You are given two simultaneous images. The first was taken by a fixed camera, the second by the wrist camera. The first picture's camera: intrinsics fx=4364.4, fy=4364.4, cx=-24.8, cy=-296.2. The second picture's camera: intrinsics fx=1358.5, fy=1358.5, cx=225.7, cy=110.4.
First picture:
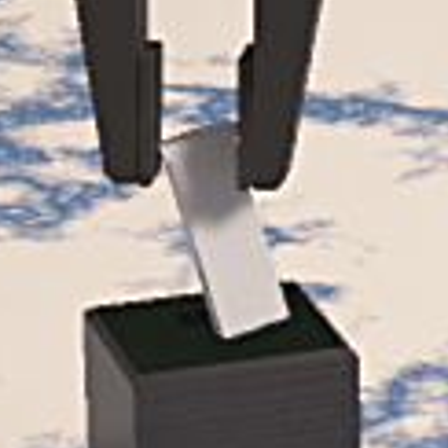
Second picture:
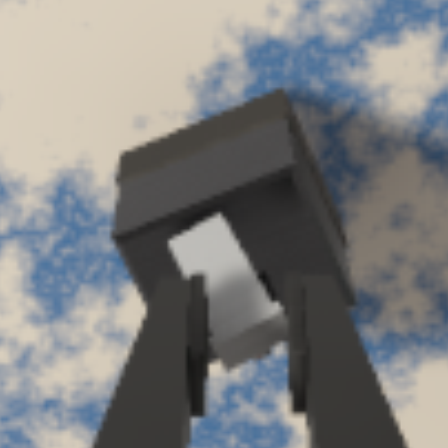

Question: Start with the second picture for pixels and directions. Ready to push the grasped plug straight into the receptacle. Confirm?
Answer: Not yet. Swing the grasped plug's back end 16.1° to the left and 9.2° toward the viewer, pivoting on its tip. Shift the grasped plug 0.006 m to the right and 0.012 m away from the viewer. Then slide it straight in.
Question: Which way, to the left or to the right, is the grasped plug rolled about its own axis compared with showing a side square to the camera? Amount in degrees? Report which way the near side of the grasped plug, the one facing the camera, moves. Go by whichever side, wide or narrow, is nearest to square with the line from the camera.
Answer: 0.3° right
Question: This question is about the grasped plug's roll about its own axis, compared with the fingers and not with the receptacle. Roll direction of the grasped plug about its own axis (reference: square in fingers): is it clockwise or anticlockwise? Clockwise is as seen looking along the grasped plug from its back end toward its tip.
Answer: Anticlockwise
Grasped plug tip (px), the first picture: (252, 326)
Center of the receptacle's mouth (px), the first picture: (213, 315)
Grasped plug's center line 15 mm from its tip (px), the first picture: (219, 216)
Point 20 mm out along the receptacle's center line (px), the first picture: (209, 173)
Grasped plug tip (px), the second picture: (199, 237)
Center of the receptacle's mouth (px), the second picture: (242, 296)
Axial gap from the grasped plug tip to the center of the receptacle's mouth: 0.004 m
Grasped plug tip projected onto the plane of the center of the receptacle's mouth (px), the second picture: (199, 227)
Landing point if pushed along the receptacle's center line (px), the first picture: (253, 352)
